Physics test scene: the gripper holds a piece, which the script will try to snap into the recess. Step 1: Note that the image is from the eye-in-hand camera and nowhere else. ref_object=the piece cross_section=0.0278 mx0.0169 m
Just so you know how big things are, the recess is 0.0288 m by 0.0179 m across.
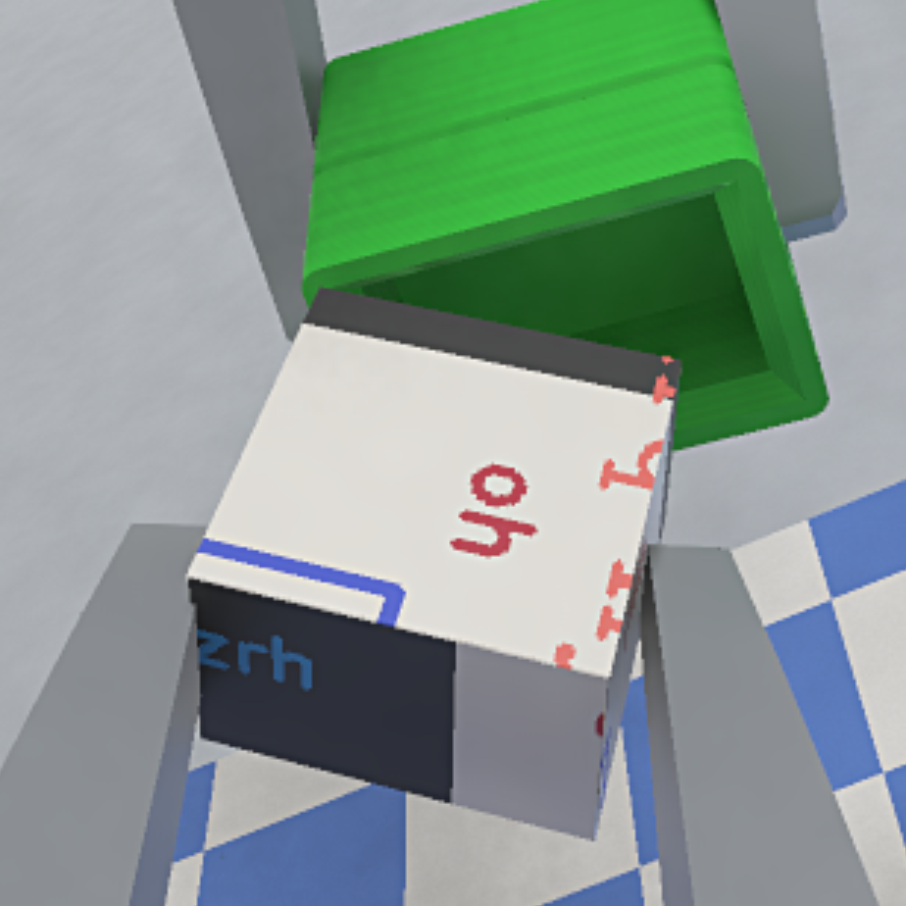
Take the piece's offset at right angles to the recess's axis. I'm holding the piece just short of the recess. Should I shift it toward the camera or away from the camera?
I should shift it toward the camera.
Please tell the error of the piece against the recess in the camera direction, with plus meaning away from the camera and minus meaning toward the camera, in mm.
+1.1 mm
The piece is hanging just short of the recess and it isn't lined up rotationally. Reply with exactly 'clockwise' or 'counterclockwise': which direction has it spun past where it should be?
clockwise
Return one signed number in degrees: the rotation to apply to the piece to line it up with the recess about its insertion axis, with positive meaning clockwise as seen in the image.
-20
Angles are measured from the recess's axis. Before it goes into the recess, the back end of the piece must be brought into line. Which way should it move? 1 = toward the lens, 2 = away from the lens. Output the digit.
1
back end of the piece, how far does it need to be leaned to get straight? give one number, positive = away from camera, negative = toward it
-5°
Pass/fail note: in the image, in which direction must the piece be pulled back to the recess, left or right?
Right
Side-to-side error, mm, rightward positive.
-6.1 mm
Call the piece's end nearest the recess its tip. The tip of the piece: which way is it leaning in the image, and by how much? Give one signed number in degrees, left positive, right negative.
-16°
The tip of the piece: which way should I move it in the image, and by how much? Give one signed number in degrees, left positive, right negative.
16°
